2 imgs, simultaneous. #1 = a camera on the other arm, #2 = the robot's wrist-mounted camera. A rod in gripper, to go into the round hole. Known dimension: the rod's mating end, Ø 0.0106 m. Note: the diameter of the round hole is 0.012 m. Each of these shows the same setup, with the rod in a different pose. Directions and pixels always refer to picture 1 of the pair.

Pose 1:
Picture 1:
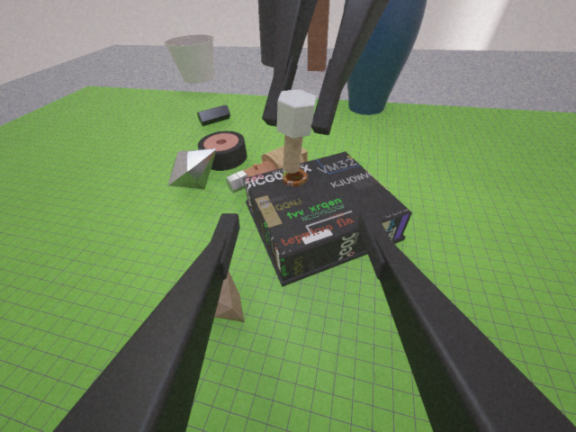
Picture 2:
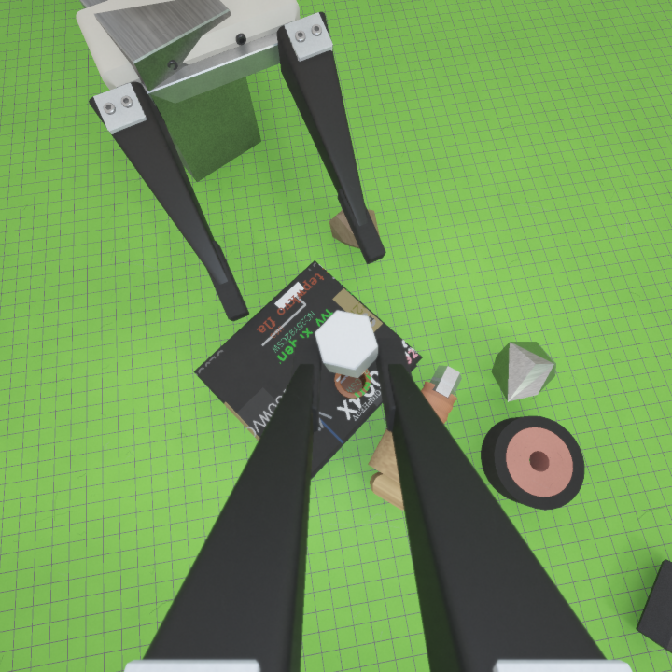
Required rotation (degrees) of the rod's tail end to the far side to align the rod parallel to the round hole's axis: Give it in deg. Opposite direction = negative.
+3.1

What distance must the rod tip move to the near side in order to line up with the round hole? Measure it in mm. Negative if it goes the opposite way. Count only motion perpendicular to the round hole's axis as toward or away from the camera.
-4.3

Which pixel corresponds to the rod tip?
[290, 169]

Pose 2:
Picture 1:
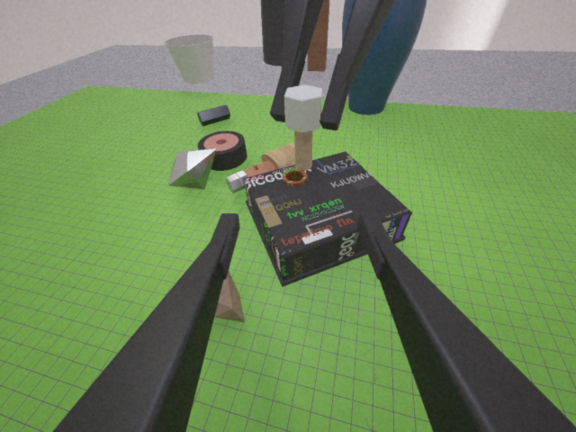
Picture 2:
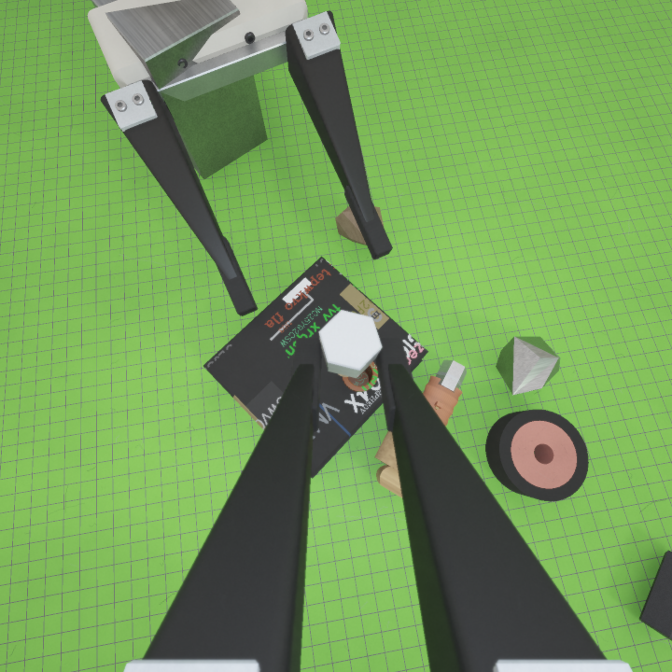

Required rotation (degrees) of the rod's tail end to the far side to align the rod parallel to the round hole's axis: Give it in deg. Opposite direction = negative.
0.0

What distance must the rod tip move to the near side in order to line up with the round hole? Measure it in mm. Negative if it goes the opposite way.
-4.3

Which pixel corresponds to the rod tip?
[303, 167]

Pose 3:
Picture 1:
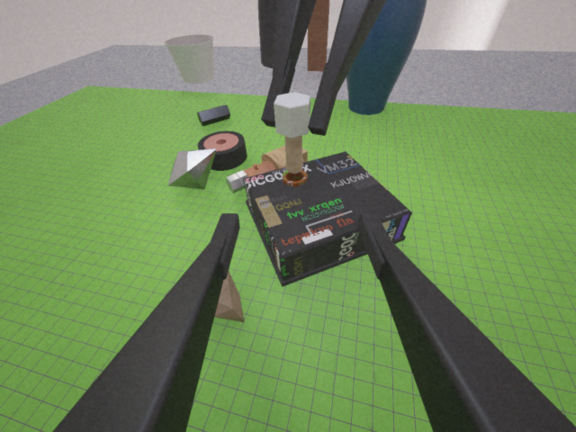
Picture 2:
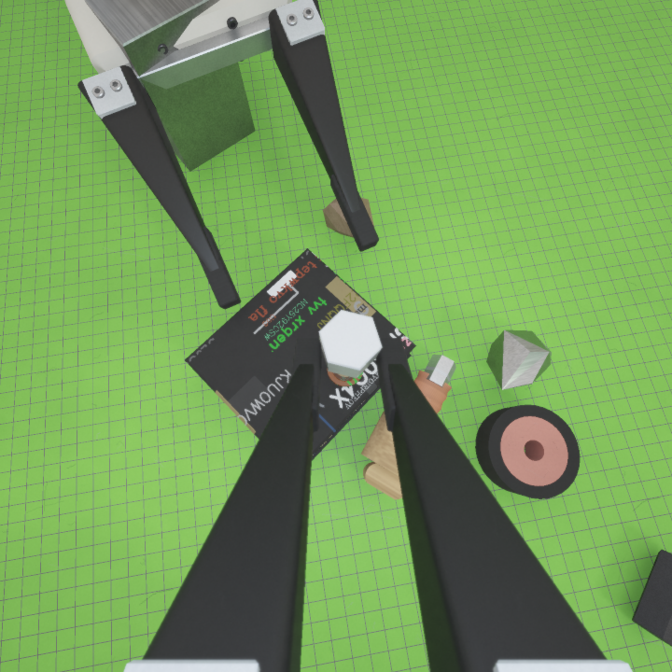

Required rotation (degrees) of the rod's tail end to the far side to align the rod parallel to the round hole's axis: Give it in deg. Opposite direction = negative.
0.0

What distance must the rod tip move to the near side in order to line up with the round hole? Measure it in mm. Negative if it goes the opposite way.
0.0

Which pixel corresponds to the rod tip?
[294, 170]

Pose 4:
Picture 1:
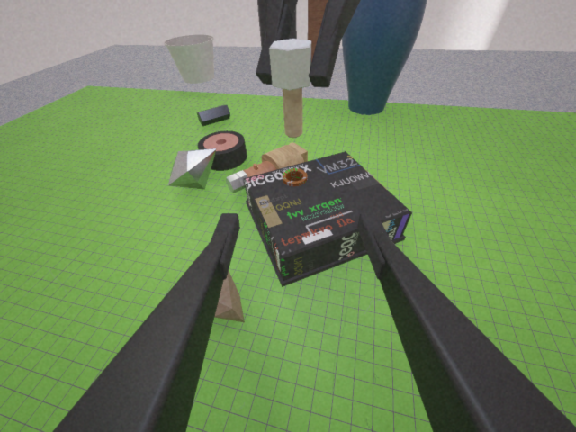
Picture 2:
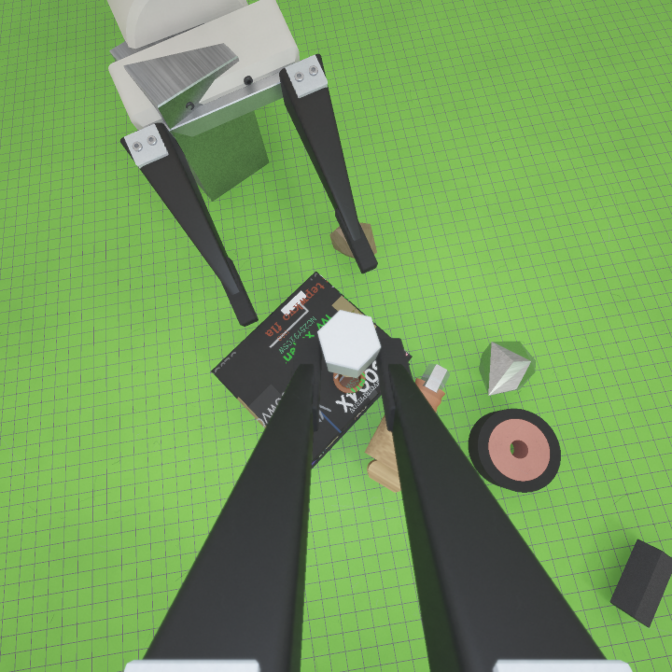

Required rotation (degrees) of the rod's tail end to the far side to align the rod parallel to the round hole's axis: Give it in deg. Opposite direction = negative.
-0.2

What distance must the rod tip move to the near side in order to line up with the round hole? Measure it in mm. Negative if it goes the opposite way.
-0.1

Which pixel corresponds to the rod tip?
[294, 134]

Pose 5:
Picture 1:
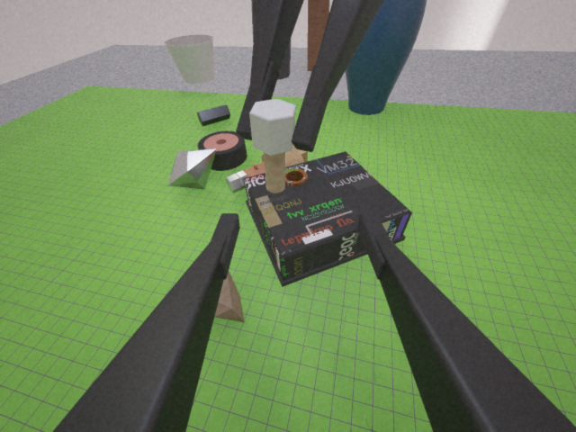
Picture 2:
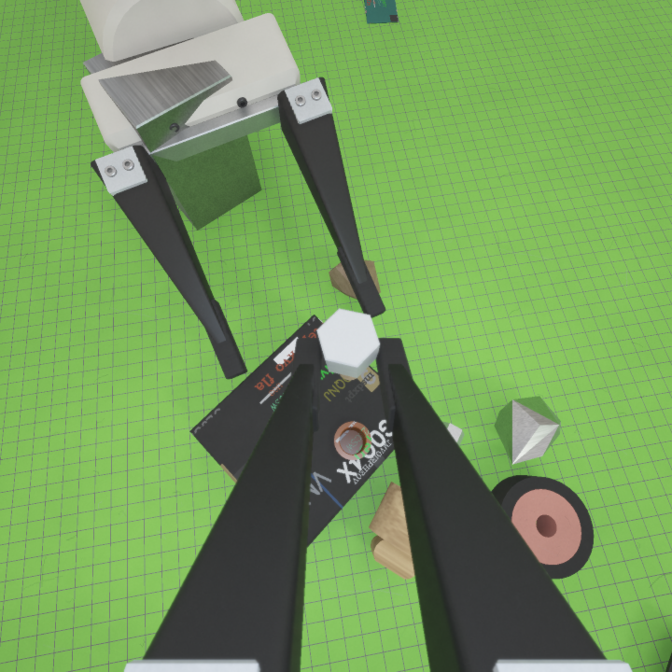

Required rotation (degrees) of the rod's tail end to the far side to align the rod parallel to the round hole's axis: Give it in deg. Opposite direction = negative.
+1.7

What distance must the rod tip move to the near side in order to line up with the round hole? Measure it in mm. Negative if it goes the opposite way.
-27.9

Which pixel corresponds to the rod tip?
[275, 188]
